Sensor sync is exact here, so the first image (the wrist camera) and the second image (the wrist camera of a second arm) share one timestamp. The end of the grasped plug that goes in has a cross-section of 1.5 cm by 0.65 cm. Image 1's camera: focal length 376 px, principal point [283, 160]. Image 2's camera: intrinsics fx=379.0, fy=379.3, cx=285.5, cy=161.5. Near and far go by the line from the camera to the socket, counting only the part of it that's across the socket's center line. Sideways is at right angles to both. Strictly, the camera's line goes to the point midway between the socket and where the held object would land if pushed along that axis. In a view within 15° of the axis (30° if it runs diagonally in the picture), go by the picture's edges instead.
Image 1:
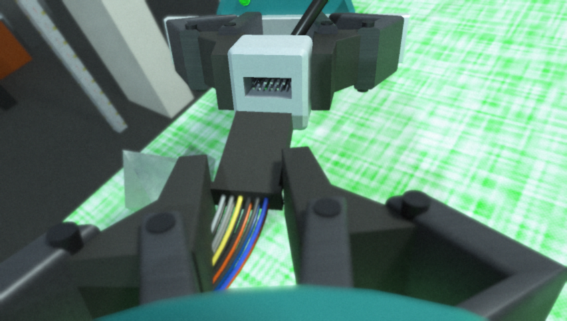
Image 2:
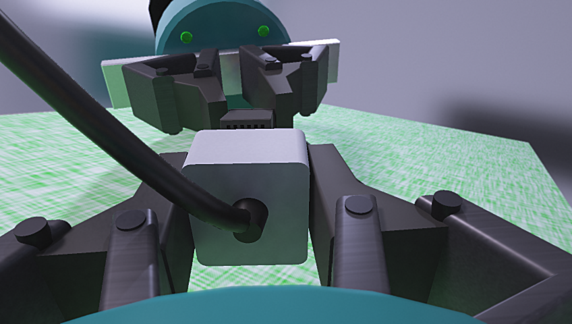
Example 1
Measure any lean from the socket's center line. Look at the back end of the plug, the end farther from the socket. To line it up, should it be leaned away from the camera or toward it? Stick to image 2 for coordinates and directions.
Toward it
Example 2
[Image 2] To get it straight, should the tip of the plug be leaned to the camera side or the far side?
Lean it 17.6° to the far side.
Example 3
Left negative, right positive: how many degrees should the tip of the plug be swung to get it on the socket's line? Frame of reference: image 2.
3.3°
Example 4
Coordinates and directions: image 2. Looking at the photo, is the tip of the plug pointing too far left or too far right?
It's pointing too far left.
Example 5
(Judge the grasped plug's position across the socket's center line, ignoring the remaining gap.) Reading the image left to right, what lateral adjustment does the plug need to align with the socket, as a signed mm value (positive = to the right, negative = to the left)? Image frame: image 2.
+3.6 mm
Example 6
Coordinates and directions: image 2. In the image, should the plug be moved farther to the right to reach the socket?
Yes
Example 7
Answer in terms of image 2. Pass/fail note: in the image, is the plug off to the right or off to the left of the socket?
Off to the left
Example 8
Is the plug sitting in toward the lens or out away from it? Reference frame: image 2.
out
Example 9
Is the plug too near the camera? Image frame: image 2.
No
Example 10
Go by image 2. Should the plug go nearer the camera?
Yes
